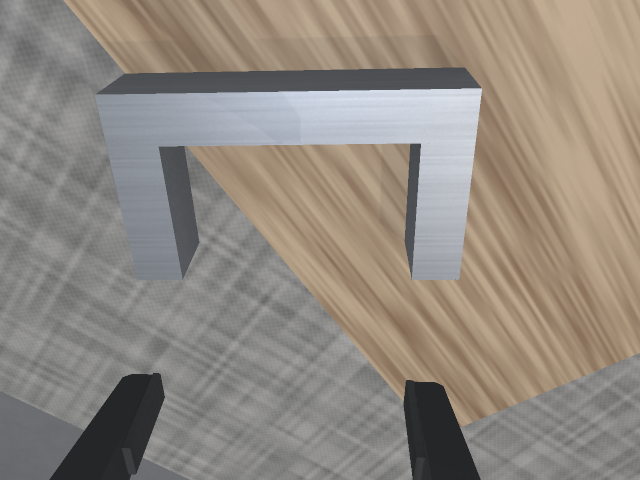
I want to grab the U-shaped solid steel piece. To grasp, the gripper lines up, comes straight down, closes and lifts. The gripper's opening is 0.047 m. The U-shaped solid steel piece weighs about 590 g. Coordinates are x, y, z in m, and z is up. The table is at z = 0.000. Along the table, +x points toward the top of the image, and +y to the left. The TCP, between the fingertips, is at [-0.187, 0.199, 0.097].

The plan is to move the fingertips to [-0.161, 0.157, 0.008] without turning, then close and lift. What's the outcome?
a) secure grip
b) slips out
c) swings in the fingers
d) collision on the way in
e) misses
d

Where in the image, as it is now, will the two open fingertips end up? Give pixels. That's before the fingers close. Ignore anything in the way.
[366, 117] and [519, 119]

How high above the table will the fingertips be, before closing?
0.008 m
